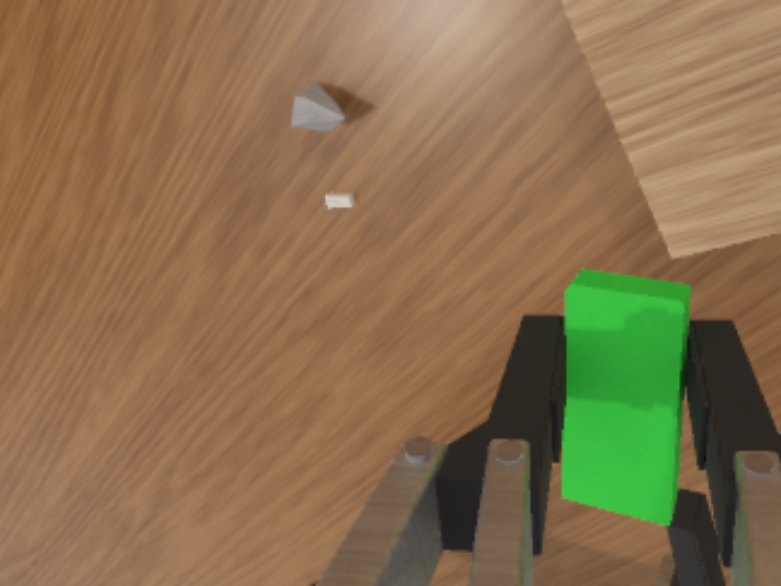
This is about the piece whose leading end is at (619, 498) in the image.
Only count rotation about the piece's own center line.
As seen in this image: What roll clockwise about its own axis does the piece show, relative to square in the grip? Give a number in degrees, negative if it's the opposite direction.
+14
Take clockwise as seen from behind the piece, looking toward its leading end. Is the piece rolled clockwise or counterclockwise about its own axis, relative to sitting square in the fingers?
clockwise
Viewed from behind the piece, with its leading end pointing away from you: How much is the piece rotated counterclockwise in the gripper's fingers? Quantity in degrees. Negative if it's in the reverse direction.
-14
